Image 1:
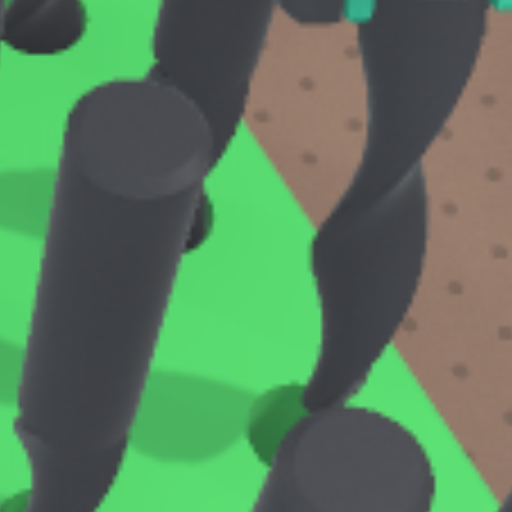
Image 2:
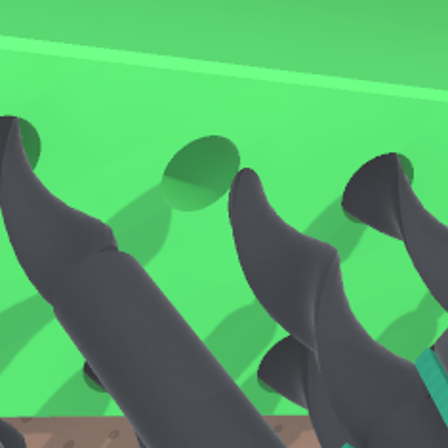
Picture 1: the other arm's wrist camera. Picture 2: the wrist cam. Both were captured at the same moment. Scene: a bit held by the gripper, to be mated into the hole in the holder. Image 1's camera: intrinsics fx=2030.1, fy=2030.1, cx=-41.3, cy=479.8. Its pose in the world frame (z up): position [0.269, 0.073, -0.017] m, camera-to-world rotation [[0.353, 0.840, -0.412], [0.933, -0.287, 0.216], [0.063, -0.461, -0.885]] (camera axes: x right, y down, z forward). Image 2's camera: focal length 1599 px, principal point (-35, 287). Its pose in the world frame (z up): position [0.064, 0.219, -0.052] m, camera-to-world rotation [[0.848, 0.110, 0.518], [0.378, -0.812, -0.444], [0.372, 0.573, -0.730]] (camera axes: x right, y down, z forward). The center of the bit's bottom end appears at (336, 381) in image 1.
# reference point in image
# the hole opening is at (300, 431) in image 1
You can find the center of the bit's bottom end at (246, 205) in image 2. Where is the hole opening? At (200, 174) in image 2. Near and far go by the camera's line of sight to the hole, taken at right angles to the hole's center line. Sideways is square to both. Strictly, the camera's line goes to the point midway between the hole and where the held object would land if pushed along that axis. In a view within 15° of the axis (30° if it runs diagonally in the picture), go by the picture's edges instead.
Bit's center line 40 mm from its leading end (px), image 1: (413, 51)
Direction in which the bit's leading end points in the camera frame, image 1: [-0.02, 0.65, 0.76]
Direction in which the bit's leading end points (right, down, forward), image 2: [-0.19, -0.50, 0.84]
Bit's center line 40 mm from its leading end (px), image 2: (380, 388)

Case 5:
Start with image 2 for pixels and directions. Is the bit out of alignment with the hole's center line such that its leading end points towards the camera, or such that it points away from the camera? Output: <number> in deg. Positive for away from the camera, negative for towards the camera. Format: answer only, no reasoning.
12.6

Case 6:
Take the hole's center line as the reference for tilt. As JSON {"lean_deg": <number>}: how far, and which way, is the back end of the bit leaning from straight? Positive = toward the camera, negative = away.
{"lean_deg": 12.6}
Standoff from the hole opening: 9.7 mm
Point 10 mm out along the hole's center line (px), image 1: (322, 381)
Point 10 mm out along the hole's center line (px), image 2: (240, 217)
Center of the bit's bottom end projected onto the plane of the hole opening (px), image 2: (207, 164)
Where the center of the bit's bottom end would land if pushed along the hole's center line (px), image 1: (315, 429)

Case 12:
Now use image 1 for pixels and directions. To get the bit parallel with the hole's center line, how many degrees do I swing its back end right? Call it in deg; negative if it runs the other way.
7.8

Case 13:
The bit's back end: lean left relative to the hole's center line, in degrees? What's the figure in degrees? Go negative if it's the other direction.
7.8

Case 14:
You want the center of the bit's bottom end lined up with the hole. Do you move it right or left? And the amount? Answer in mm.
Left, 1.3 mm
